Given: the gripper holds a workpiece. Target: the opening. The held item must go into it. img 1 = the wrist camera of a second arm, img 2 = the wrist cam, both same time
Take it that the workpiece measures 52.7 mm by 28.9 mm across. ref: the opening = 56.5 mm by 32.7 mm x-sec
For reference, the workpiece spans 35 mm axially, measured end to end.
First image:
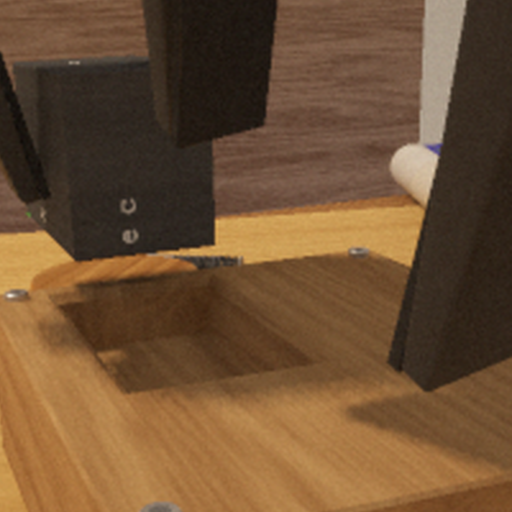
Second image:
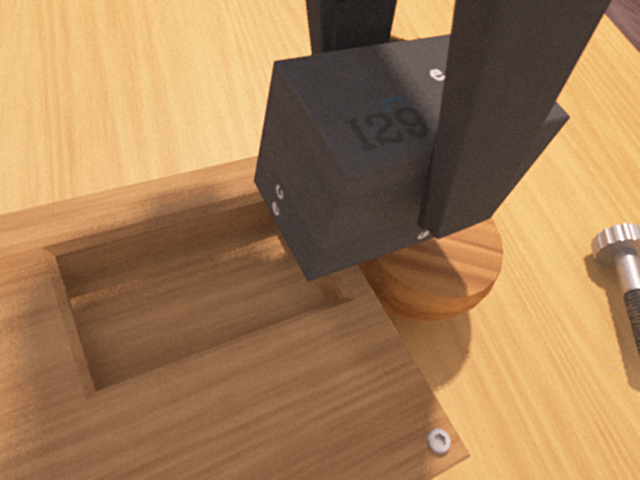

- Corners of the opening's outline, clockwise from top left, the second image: [53, 251], [287, 189], [346, 294], [94, 388]
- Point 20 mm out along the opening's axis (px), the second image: [208, 222]
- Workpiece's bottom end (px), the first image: [112, 229]

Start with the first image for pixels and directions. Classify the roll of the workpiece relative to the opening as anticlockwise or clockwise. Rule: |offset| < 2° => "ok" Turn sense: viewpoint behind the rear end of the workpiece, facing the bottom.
ok
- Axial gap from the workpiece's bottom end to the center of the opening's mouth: 9 mm
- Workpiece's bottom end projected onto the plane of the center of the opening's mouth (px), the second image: [365, 223]

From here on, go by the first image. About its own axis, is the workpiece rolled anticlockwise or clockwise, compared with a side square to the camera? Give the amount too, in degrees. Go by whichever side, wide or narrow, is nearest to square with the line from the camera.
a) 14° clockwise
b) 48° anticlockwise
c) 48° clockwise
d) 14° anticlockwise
d
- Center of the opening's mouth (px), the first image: [176, 323]

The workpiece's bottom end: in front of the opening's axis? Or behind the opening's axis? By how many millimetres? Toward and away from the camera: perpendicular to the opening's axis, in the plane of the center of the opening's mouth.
42 mm behind

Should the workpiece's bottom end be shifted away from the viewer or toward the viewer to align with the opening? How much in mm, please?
42 mm toward

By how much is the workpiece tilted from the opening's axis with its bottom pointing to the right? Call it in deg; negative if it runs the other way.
0
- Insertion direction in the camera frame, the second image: [-0.21, 0.55, 0.81]
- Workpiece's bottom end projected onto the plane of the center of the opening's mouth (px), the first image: [115, 269]
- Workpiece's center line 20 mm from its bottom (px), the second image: [403, 144]
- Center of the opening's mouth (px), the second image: [205, 273]
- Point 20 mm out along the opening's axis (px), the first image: [171, 215]
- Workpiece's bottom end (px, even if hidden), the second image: [376, 201]

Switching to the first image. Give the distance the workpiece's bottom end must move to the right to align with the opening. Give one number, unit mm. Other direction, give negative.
12

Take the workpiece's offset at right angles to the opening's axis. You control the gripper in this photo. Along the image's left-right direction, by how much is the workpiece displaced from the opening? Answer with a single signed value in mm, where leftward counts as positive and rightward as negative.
+12 mm
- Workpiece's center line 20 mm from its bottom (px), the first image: [106, 136]

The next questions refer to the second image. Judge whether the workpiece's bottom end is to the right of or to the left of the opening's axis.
Right

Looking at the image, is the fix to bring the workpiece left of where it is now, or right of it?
The fix is to bring it left.
